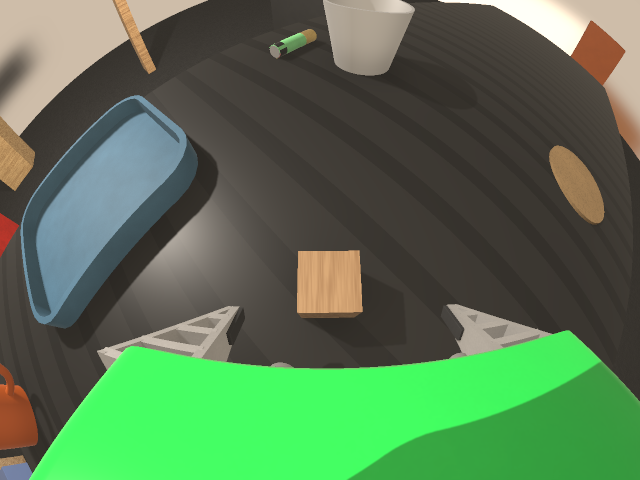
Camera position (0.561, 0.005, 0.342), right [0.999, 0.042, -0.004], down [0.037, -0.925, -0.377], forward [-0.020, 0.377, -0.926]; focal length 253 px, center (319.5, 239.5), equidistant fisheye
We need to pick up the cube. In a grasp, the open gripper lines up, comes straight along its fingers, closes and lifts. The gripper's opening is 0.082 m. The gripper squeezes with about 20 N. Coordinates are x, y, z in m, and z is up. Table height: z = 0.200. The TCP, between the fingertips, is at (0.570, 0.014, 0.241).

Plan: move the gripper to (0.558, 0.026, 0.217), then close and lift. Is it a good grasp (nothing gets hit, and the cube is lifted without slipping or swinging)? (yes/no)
yes

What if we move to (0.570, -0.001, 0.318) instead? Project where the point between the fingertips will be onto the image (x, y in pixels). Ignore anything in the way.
(420, 393)

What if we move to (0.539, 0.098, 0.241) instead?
(287, 147)
